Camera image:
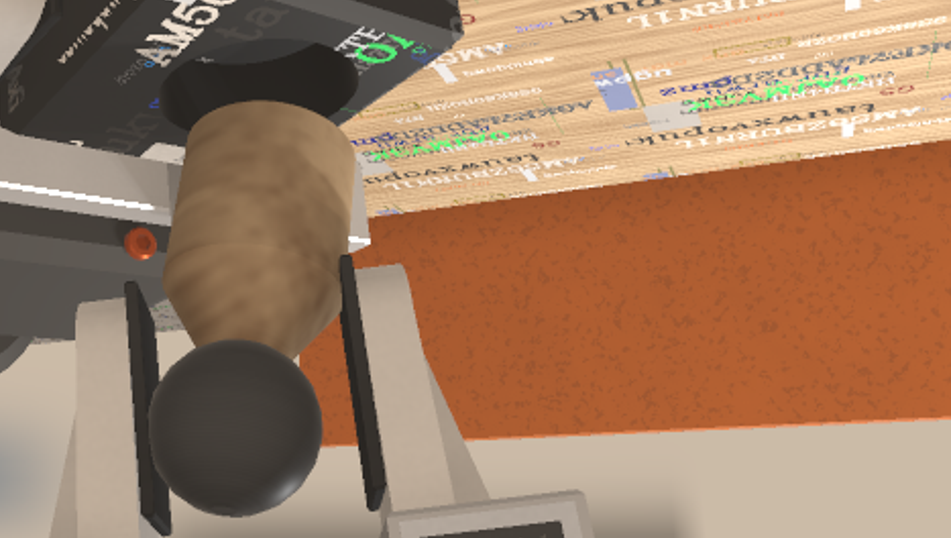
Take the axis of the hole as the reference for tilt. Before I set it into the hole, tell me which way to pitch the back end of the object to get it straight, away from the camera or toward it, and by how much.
Away from the camera by 12°
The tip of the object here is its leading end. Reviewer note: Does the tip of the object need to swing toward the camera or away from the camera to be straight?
The tip needs to swing 12° toward the camera.
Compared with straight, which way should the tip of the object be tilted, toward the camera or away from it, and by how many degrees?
Toward the camera, 12°
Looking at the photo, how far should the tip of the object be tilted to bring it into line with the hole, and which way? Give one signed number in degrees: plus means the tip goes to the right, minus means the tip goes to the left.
-12°
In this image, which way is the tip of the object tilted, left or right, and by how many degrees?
Right, 12 degrees
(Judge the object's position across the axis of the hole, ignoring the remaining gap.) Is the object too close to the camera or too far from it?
Too far
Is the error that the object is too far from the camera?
Yes
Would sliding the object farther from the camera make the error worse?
Yes
